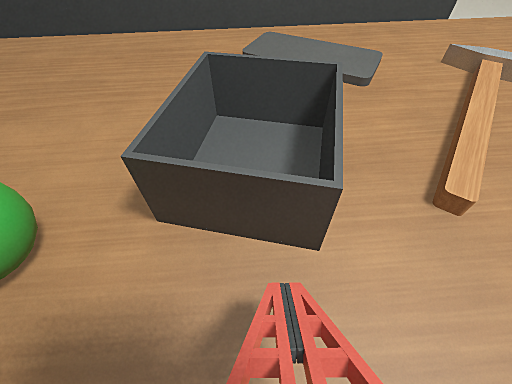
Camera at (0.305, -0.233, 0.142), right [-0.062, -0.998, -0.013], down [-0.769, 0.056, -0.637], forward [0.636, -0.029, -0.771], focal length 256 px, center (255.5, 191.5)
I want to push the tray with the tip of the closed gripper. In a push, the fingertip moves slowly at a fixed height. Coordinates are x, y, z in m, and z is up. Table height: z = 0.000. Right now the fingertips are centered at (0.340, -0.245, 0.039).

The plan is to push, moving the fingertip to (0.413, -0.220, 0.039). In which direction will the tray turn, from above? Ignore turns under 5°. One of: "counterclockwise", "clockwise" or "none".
clockwise

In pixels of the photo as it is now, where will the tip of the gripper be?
(224, 163)

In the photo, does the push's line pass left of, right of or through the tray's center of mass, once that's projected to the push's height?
Left of it
